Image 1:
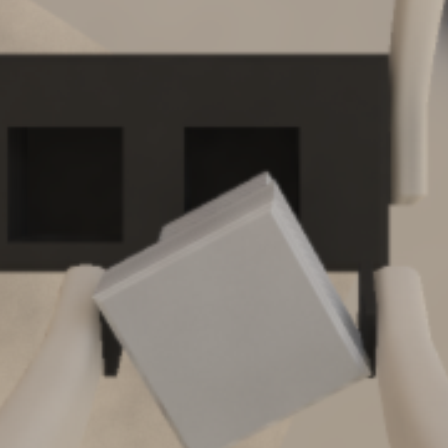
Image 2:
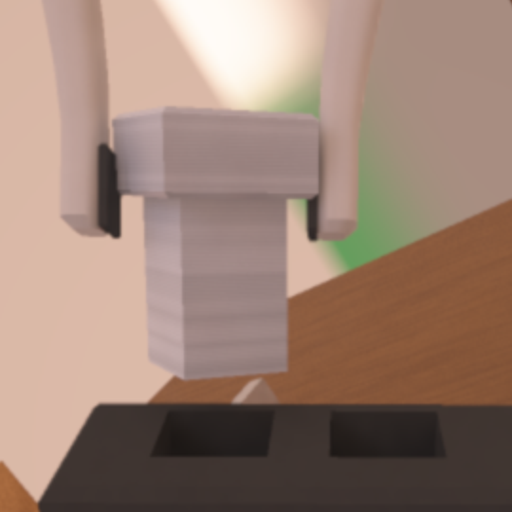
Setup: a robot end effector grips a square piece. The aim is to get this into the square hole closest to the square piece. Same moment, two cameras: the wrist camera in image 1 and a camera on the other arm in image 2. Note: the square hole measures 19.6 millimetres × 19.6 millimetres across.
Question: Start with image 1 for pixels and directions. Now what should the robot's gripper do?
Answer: Swing the square piece's back end 10° up in the image, pivoting on its leading end. Turn it 29° clockwise, as seen from its back end. Move the square piece 0.6 mm left and 10.2 mm up in the image. Then guide it straight in.
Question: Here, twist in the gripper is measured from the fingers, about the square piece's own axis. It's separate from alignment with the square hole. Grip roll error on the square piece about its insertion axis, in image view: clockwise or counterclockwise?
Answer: counterclockwise
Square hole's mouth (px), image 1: (241,184)
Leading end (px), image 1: (244,249)
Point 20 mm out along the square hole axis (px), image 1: (238,189)
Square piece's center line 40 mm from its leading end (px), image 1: (233,329)
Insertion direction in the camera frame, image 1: [0.00, 0.00, 1.00]
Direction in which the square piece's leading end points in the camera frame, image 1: [0.01, -0.18, 0.98]
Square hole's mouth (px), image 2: (215,432)
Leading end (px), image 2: (216,366)
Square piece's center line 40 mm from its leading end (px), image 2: (212,135)
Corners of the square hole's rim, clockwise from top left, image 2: (168,410), (274,410), (267,457), (149,456)
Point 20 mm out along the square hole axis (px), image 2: (209,323)
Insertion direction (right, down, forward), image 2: [-0.01, 0.91, 0.42]
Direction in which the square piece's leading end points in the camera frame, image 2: [-0.02, 0.97, 0.26]
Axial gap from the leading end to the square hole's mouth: 8.5 mm
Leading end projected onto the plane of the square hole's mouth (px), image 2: (218,409)
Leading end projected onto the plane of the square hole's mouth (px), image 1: (245,244)
